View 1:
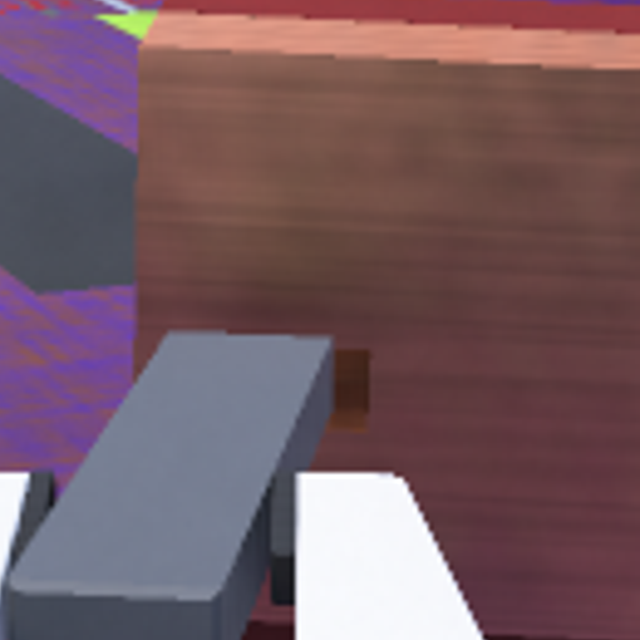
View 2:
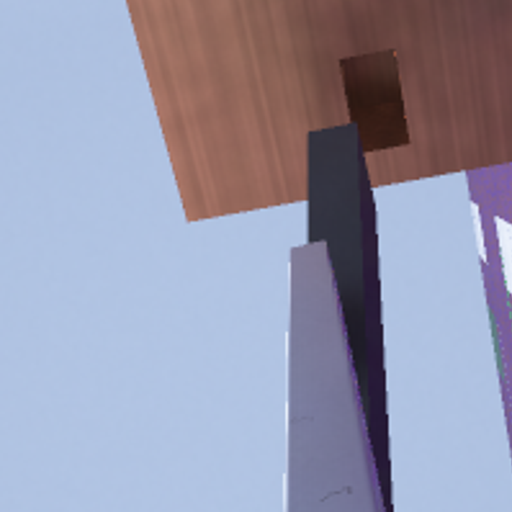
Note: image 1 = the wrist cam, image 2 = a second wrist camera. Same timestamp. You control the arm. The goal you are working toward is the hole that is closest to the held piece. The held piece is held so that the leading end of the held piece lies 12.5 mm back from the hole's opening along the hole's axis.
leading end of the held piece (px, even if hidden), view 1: [251, 369]
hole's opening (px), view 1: [284, 387]
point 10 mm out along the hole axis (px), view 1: [276, 423]
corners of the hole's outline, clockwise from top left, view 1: [201, 341], [370, 350], [367, 432], [199, 423]
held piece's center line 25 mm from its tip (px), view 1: [206, 455]
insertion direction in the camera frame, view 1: [0.06, -0.33, 0.94]
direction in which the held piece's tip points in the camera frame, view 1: [0.12, -0.28, 0.95]
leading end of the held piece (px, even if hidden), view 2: [342, 167]
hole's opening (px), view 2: [375, 102]
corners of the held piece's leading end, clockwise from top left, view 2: [313, 132], [352, 124], [370, 201], [332, 208]
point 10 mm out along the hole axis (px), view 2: [380, 136]
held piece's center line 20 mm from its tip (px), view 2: [345, 255]
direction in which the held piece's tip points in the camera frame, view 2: [0.06, -0.68, 0.73]
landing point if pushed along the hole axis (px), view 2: [338, 123]
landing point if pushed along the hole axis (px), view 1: [262, 326]
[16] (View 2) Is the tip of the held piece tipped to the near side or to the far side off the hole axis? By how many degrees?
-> 4 deg to the near side
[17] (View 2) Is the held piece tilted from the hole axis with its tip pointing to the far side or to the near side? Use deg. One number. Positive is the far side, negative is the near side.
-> -4
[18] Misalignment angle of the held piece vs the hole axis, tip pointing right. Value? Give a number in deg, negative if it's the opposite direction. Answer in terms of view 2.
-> 2
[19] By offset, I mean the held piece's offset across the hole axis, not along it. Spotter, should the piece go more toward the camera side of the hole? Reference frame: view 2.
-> Yes
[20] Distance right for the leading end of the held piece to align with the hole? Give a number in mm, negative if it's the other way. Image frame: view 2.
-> 5.6
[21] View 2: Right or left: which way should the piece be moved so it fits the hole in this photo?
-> right
